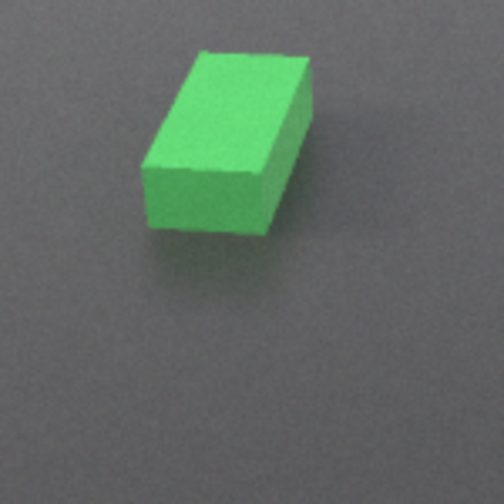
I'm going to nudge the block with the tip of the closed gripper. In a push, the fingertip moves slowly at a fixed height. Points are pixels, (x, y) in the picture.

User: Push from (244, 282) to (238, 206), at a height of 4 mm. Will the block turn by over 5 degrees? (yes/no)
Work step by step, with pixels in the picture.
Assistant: In the picture, it goes mostly up.
The center of mass is at (231, 139). Projected to the push's height, it's at (233, 154).
The push's line passes through the center of mass.
Pushing up, through the center of mass, slides it with almost no turn.
Answer: no
